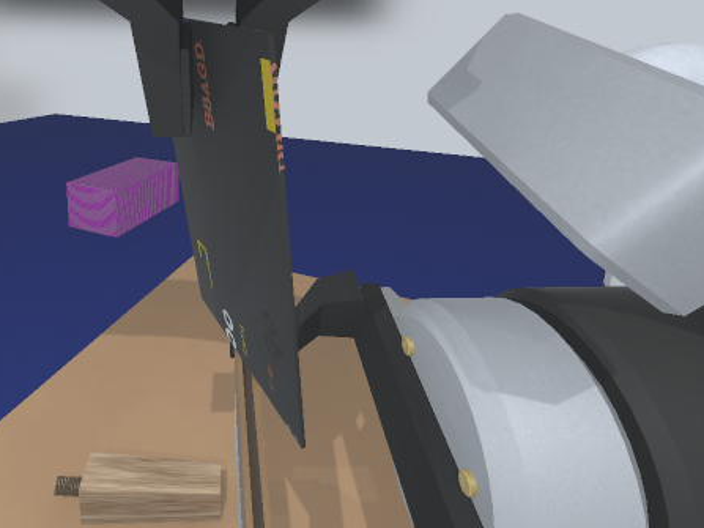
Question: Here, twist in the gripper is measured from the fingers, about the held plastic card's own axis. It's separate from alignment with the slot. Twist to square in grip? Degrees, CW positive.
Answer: +24°
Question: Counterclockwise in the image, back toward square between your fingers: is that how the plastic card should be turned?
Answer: No
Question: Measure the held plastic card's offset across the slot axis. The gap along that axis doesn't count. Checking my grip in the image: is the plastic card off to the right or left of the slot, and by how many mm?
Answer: Left, 1.7 mm
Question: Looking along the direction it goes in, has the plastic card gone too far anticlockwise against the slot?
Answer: Yes
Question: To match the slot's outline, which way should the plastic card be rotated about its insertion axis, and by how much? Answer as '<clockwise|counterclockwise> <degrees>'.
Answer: clockwise 25
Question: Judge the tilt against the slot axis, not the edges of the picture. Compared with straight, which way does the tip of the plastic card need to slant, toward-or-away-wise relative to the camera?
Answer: Away from the camera
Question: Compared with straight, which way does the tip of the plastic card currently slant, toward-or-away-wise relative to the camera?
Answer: Toward the camera
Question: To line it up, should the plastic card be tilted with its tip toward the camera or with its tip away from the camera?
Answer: Tilt it 6° with its tip away from the camera.
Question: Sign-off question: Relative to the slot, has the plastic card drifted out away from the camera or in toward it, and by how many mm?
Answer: Out away from the camera, 9.8 mm
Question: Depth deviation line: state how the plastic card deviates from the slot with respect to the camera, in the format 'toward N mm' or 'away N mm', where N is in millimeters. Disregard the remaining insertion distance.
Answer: away 9.8 mm
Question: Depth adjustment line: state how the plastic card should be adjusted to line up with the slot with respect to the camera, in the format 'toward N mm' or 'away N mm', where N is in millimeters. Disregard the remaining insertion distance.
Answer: toward 9.8 mm
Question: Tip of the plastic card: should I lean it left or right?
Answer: Left.
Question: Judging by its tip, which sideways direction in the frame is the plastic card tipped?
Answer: Right
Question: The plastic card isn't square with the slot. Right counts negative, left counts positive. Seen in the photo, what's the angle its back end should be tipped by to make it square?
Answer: -6°
